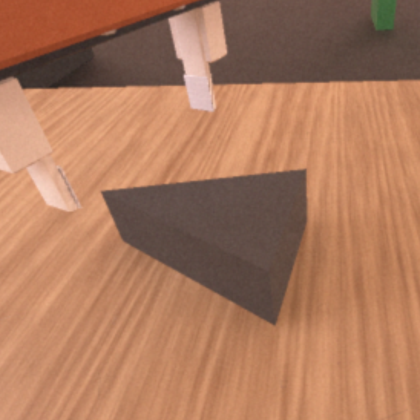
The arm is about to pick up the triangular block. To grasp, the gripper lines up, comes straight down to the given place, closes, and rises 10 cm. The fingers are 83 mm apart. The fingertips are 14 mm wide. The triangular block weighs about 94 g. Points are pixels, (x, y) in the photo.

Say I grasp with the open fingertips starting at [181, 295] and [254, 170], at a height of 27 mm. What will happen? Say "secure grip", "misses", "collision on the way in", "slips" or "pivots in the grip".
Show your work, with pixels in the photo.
Way in: clear.
The fingers overlap it by 6 mm from their tips.
Width at the pads: 50 mm
Once gripped, the pads press on it about 20° from head-on.
Weight: about 94 g
Center of mass: [227, 232], 2 mm horizontally from the middle of where it's gripped
The pads can hold that.
Answer: secure grip
